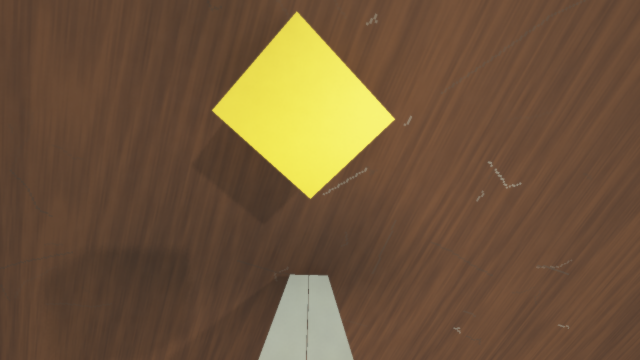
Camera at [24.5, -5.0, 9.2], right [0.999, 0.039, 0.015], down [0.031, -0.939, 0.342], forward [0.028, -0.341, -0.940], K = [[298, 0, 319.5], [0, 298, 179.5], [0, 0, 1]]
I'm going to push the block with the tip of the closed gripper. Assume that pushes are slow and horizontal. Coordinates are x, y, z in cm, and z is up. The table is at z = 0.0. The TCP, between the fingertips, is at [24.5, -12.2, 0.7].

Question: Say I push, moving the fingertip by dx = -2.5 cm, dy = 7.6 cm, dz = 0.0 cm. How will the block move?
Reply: It slides, and turns clockwise by about 25° (seen from above).

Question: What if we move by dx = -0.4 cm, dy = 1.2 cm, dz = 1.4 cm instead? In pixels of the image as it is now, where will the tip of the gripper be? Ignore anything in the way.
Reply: [296, 288]

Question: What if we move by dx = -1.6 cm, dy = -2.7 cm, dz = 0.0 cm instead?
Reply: [265, 346]
